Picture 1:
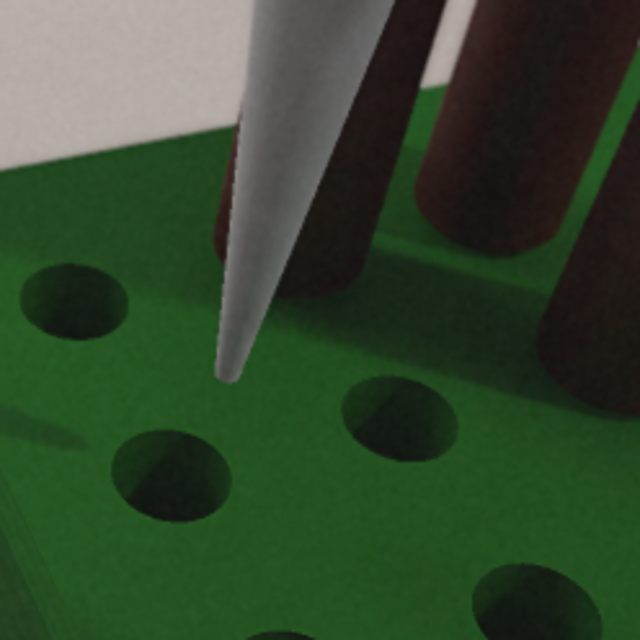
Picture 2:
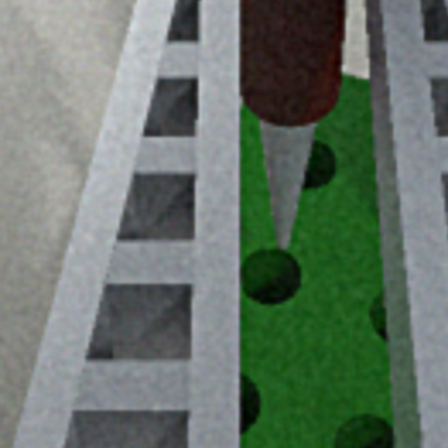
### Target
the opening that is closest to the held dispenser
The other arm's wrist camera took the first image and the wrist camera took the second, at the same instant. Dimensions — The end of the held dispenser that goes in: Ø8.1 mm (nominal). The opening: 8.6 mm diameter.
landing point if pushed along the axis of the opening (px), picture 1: [201, 479]
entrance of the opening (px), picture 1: [171, 474]
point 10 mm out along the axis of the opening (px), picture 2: [271, 235]
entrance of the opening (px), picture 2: [270, 275]
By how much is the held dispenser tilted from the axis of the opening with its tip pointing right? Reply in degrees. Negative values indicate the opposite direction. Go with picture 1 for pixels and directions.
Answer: 0
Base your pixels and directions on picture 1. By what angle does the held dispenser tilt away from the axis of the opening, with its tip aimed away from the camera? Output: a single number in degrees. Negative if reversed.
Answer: 0
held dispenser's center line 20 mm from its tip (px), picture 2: [286, 154]
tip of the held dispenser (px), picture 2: [282, 242]
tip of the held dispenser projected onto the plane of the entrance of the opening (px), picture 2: [281, 286]
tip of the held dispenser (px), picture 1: [227, 374]
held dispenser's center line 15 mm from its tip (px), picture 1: [271, 196]
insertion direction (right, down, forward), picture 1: [-0.04, 0.65, 0.76]
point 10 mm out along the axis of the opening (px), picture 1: [193, 377]
